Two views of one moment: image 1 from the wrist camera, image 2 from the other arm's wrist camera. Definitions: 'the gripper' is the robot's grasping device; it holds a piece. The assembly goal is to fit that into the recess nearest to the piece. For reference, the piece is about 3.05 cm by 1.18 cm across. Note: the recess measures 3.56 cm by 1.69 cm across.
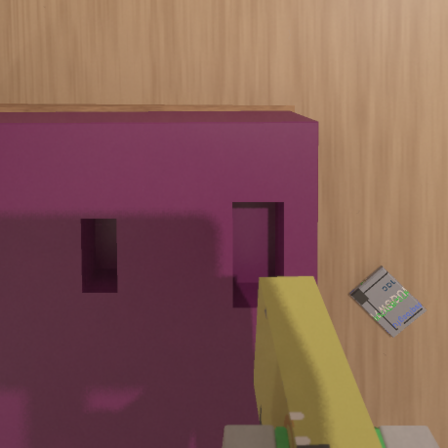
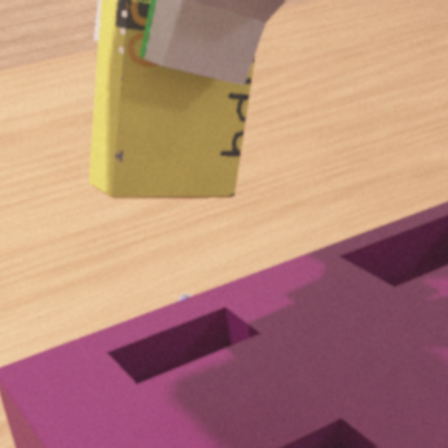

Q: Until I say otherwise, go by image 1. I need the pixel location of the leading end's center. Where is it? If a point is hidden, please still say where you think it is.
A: [281, 328]
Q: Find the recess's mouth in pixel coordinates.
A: [258, 255]
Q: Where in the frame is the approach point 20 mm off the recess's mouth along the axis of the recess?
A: [267, 286]
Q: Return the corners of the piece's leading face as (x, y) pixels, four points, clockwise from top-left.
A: [261, 277], [309, 276], [299, 375], [255, 376]
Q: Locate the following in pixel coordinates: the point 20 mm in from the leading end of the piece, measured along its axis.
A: [305, 423]
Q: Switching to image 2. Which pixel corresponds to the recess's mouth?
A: [184, 343]
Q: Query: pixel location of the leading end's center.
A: [163, 192]
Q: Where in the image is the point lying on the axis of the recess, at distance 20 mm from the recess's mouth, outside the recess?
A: [176, 273]
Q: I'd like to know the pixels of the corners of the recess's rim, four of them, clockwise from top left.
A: [106, 352], [225, 306], [261, 333], [137, 384]
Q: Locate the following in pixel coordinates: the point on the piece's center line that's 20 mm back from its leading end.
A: [173, 97]
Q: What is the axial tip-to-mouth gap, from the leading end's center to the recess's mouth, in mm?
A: 40.7 mm
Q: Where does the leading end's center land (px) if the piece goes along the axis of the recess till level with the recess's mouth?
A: [180, 344]
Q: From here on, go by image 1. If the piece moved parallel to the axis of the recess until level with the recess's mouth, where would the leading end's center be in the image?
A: [258, 252]
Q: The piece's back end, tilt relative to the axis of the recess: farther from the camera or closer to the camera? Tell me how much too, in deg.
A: Farther, 15 degrees
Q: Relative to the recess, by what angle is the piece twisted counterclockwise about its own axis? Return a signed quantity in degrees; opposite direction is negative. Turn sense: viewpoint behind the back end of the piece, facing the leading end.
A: 0
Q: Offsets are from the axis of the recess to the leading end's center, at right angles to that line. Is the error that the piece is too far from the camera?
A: No
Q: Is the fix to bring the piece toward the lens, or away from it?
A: Away from the lens, 1.0 mm.
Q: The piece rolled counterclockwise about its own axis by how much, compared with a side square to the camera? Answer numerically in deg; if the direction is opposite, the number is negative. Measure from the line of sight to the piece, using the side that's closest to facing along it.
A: -14
